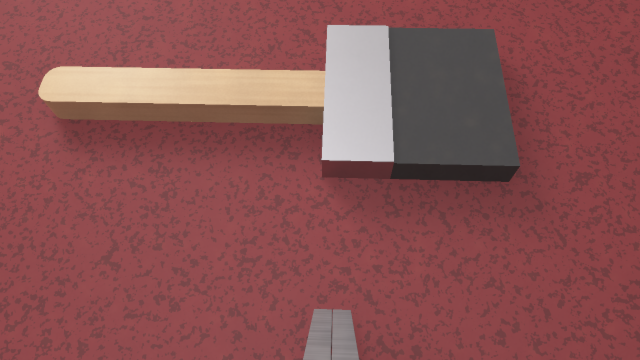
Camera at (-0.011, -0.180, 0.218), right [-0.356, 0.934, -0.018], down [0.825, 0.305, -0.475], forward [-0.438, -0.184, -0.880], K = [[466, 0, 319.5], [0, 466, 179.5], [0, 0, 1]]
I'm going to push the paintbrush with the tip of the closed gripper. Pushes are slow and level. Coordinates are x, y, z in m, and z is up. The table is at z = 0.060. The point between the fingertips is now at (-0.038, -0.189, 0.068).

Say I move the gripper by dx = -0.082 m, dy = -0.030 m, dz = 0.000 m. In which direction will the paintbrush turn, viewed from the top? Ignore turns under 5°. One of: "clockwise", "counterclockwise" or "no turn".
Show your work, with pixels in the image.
The push goes from (332, 327) to (332, 102).
In the image, it goes mostly up.
The center of mass is at (334, 97).
The push's line passes through the center of mass.
Pushing up, through the center of mass, slides it with almost no turn.
Answer: no turn
